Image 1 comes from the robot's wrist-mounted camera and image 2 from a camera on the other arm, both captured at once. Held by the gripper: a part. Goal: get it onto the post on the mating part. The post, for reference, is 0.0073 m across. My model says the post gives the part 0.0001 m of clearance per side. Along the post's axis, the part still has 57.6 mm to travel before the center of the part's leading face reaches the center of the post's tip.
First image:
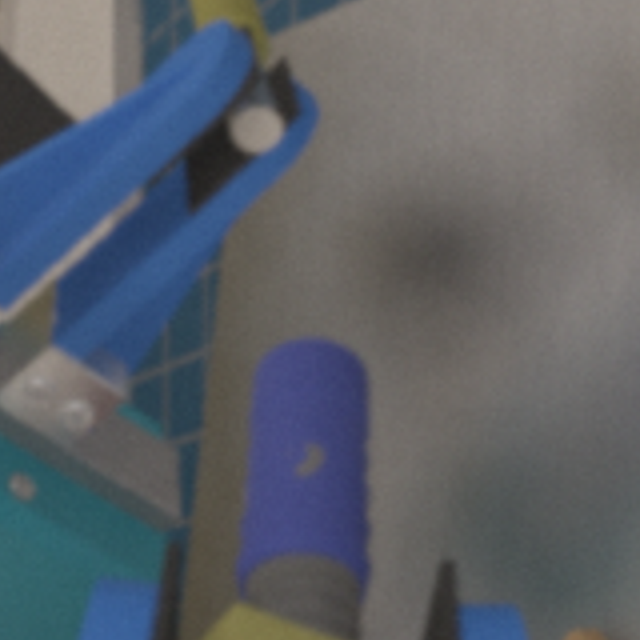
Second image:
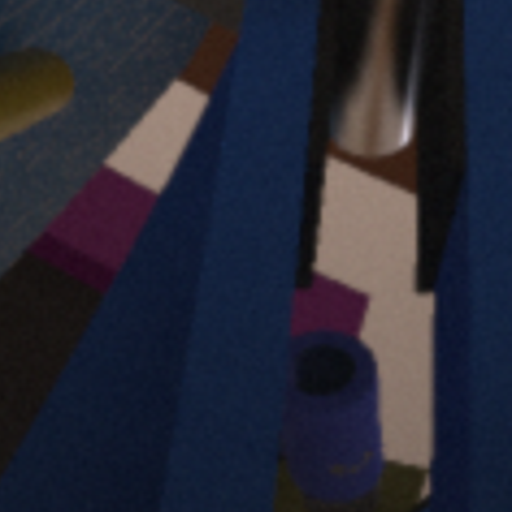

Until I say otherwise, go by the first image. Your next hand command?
Swing the part's back end 10.1 degrees right, pivoting on its leading end. Shift the part 1.5 mm right and 3.0 mm towards the camera. Then slide it straight on.
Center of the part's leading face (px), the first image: (311, 380)
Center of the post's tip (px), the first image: (257, 129)
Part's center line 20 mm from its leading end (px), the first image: (306, 508)
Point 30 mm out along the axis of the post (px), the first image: (284, 230)
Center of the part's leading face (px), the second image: (322, 370)
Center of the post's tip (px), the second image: (370, 121)
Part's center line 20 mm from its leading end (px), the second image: (332, 436)
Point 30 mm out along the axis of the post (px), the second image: (351, 260)
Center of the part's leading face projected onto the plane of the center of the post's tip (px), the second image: (348, 148)
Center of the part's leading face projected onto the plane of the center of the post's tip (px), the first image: (252, 149)
